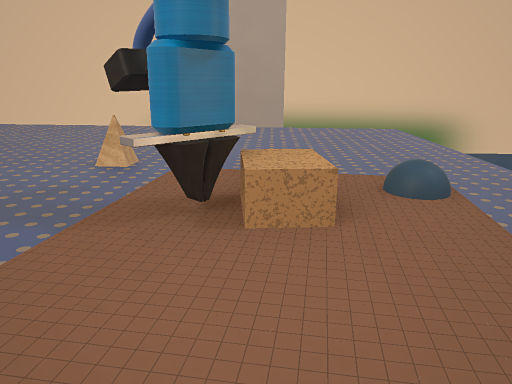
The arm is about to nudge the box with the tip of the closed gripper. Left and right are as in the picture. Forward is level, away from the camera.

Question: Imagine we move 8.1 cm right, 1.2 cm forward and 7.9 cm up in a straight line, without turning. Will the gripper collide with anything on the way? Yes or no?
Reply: Yes
